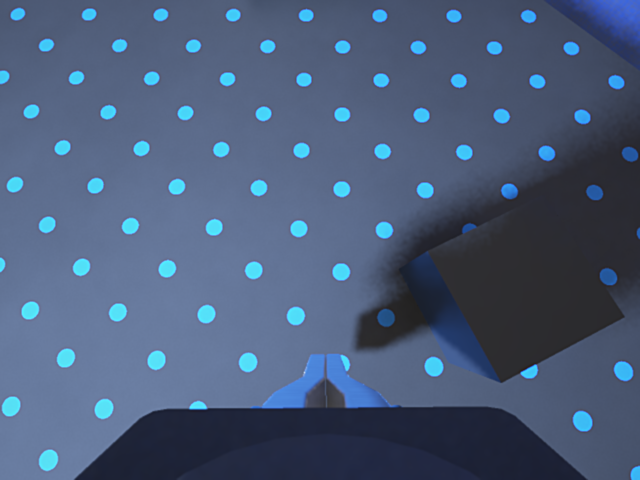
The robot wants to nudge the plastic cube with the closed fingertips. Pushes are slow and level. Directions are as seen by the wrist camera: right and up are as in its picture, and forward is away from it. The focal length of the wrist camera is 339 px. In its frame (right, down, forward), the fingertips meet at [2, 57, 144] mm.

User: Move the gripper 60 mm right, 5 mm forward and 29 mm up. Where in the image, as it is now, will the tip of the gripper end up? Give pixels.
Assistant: [460, 303]

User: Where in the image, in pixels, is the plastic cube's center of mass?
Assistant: [490, 288]

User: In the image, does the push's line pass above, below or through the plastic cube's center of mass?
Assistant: Through it

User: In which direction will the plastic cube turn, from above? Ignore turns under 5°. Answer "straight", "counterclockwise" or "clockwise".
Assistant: straight
